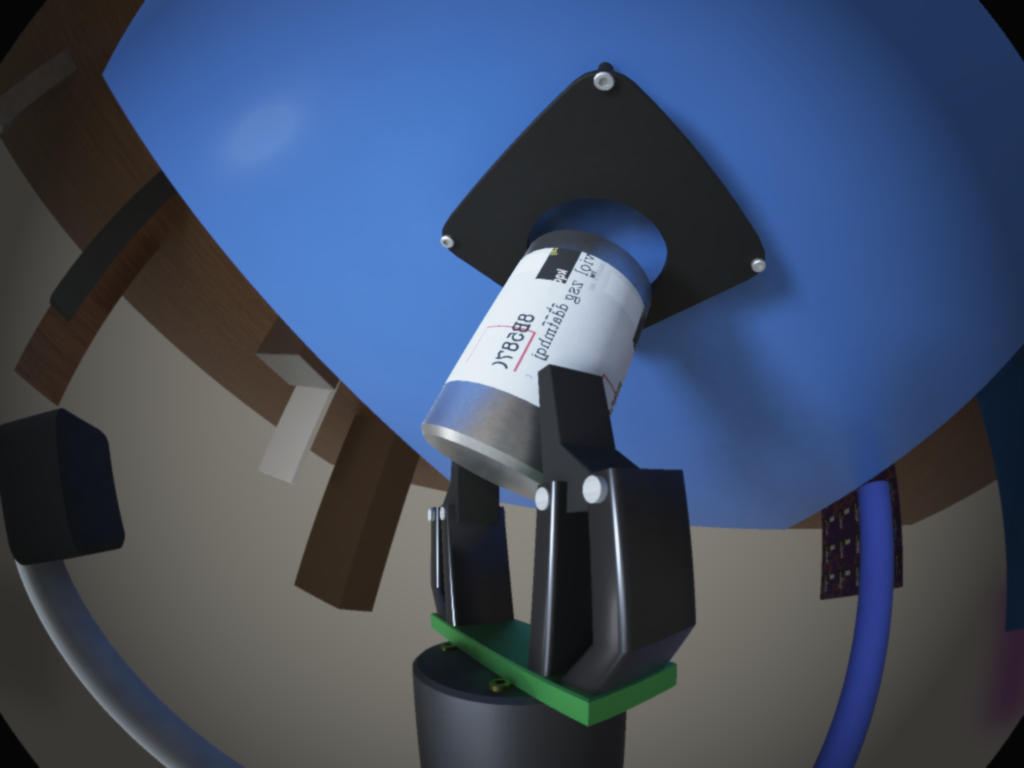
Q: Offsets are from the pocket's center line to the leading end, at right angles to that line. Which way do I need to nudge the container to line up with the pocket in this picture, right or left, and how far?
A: Right, 2.1 mm

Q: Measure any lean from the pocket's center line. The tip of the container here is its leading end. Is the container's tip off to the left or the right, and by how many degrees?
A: The right, 13°

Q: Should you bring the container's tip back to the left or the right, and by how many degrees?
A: The left, 13°

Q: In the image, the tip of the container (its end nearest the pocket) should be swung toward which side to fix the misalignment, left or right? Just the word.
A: left

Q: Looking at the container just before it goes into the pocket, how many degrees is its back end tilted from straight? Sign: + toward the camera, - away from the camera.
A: -6°

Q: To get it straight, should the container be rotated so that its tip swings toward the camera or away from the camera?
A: Away from the camera
